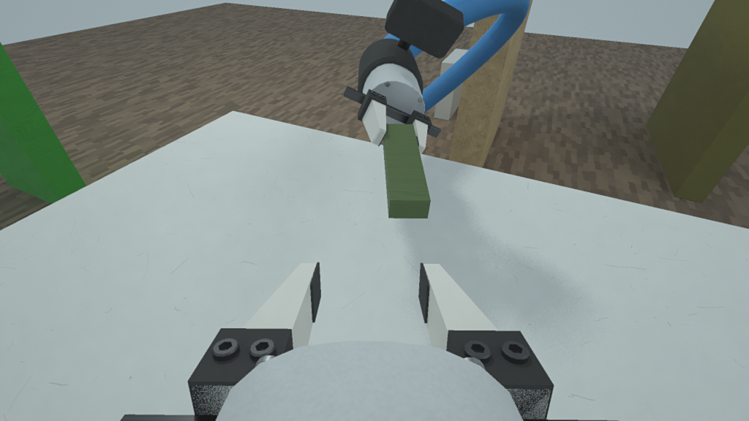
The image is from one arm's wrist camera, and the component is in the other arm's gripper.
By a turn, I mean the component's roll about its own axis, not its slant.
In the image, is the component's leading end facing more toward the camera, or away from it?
Toward
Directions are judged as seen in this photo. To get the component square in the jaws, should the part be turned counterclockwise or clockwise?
Clockwise
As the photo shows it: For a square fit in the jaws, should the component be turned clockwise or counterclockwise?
Clockwise
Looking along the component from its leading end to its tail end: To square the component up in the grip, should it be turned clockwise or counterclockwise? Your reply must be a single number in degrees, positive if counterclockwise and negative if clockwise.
-24
